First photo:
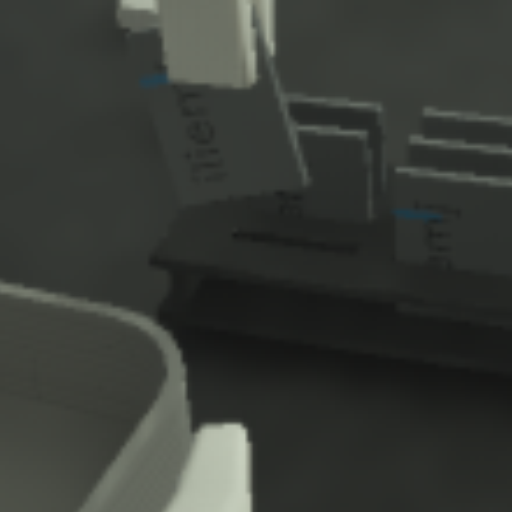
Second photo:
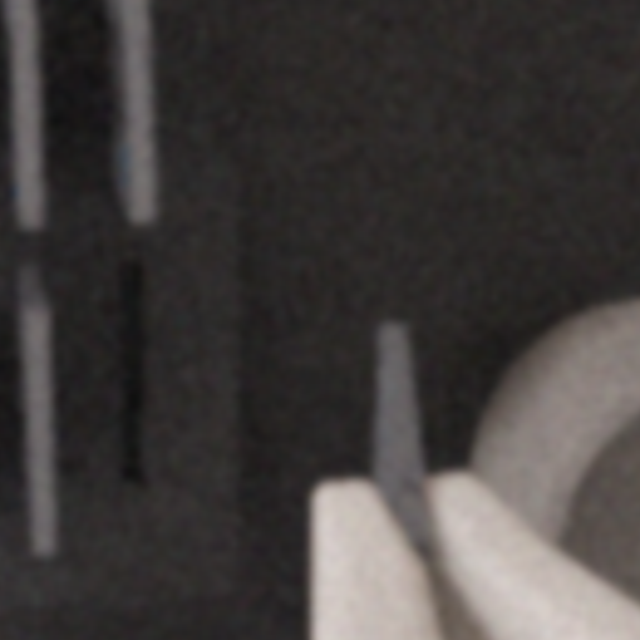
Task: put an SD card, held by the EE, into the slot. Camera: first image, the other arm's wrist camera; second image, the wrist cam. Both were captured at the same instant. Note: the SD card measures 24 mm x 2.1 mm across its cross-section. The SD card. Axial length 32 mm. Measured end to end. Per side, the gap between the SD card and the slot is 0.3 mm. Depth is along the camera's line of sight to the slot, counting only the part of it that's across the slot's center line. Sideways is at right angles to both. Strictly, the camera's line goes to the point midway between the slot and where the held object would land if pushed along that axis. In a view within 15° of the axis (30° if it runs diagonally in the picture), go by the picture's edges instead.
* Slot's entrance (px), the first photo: (294, 241)
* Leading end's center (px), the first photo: (245, 195)
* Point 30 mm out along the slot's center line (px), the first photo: (284, 105)
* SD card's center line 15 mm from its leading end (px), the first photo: (219, 114)
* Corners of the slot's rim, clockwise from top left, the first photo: (236, 229), (358, 246), (354, 254), (232, 237)
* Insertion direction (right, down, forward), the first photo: [0.10, 0.87, 0.49]
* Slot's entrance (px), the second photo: (133, 377)
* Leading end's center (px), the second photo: (388, 435)
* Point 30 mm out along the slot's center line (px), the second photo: (161, 467)
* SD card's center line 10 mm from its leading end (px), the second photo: (393, 498)
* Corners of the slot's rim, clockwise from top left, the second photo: (117, 263), (142, 261), (148, 487), (123, 488)
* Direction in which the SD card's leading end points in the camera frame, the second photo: [0.17, -0.41, 0.90]
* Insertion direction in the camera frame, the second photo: [0.03, -0.13, 0.99]
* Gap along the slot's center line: 24.7 mm
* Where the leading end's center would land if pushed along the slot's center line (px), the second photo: (338, 365)
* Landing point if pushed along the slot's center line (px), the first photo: (256, 309)
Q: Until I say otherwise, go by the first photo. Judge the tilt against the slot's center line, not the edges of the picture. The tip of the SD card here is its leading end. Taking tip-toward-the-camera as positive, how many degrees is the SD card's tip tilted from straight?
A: 15 degrees
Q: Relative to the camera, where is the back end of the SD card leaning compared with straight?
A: Away from the camera
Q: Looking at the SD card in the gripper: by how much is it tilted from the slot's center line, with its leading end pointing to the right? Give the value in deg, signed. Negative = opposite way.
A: 12
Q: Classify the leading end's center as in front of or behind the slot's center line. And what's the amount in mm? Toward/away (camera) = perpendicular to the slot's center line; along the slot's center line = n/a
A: 20.2 mm in front
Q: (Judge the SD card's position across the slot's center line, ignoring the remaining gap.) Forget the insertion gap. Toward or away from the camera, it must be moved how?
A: Away from the camera
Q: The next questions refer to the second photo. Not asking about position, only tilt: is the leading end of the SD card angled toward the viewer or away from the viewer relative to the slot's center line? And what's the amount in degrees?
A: 11° toward
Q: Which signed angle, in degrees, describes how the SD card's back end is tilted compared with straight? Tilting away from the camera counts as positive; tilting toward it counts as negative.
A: +11°
